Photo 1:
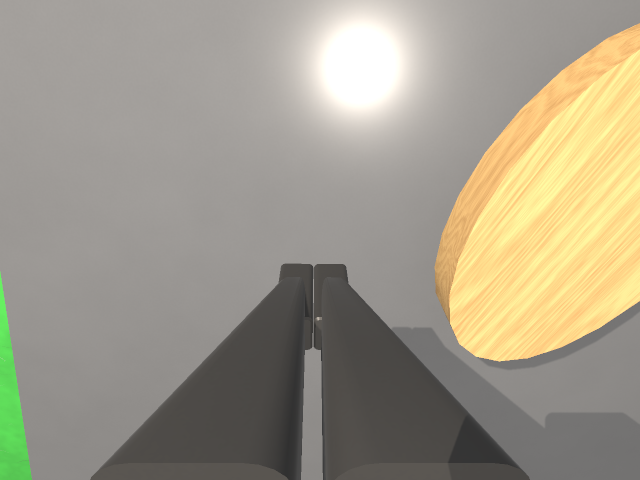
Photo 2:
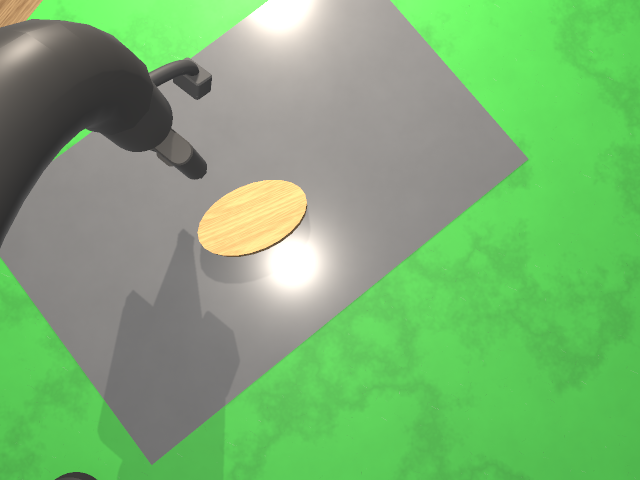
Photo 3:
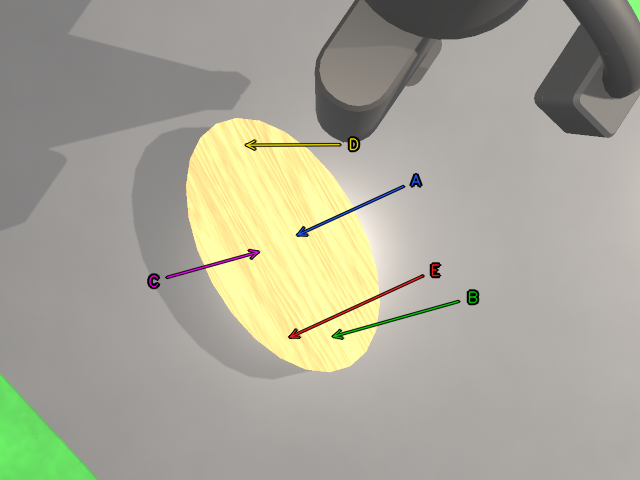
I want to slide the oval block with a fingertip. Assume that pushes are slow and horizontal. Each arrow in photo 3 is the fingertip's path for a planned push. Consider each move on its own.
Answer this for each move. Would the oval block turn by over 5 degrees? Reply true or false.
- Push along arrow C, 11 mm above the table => false
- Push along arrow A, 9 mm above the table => false
